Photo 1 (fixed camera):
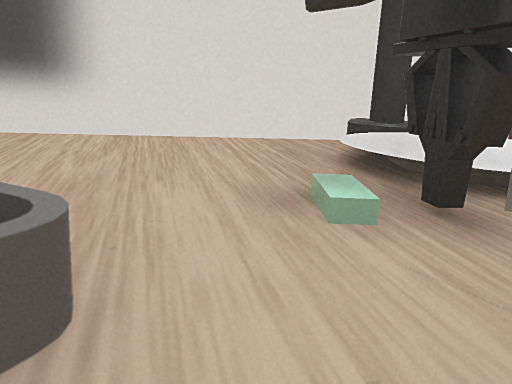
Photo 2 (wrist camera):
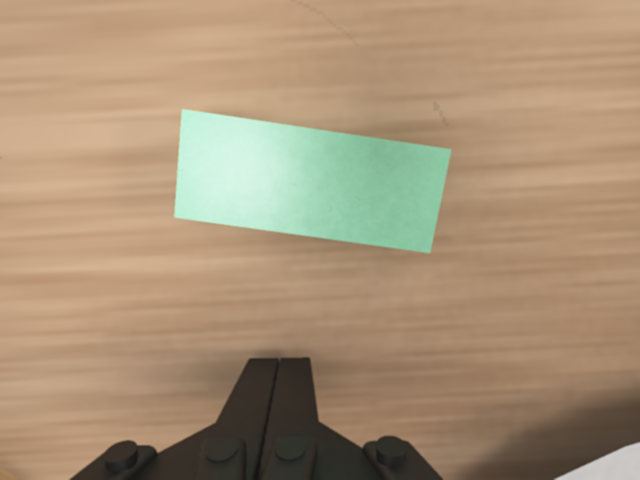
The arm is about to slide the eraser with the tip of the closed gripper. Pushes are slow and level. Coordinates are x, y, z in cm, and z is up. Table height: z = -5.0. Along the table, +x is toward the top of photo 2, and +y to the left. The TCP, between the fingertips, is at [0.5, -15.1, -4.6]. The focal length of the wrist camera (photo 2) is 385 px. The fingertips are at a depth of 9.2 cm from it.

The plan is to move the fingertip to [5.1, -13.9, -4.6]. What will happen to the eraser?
It slides, and turns clockwise by about 25° (seen from above).

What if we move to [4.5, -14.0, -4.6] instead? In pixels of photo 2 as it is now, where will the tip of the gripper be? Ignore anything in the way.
[228, 219]
